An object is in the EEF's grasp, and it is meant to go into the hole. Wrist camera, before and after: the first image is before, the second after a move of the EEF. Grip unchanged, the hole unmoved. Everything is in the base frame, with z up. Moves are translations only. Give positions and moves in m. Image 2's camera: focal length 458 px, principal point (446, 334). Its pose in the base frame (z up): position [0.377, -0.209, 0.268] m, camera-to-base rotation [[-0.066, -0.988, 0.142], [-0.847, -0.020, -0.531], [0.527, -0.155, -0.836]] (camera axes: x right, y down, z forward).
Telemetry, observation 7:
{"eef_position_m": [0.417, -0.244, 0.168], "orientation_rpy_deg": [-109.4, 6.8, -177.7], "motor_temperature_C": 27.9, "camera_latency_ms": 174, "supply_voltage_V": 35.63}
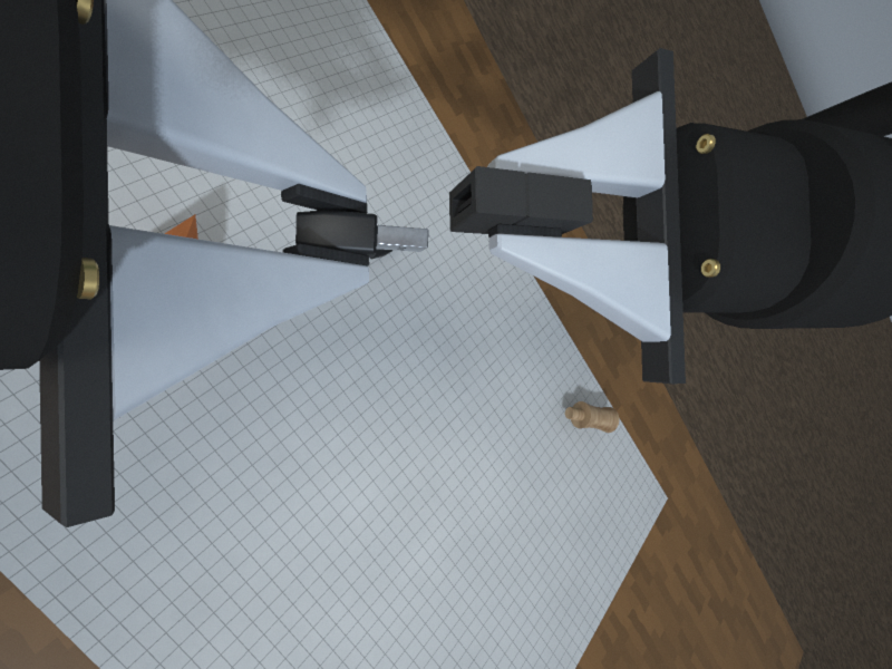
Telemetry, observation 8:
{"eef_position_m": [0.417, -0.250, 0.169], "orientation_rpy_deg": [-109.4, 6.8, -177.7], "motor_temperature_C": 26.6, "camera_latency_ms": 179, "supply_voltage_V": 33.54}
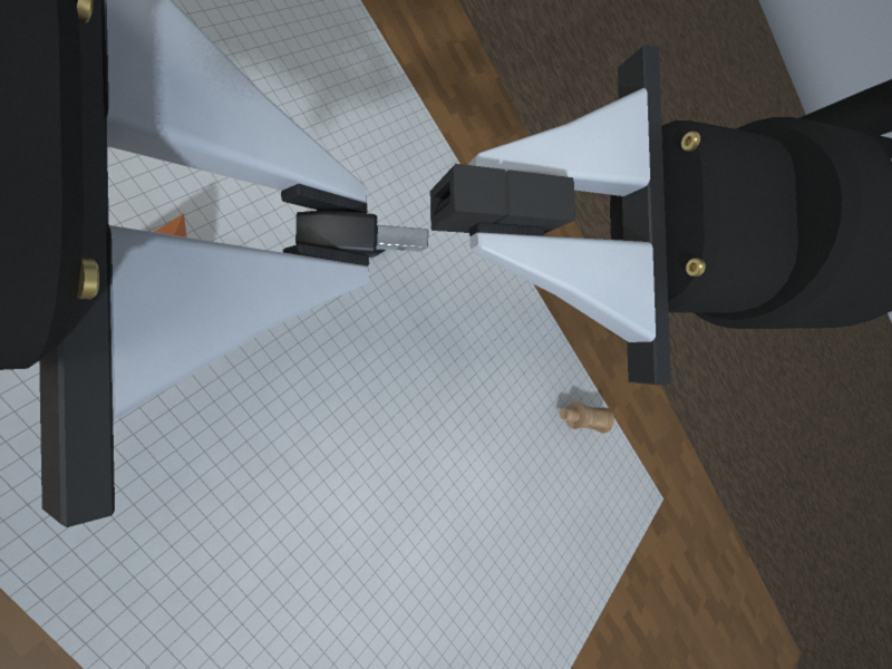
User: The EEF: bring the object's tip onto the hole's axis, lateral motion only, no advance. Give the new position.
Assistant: [0.427, -0.250, 0.171]
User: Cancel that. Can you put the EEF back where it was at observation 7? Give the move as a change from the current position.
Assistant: [0.000, 0.006, -0.001]
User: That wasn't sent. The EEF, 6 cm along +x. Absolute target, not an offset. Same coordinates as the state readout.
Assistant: [0.477, -0.250, 0.169]
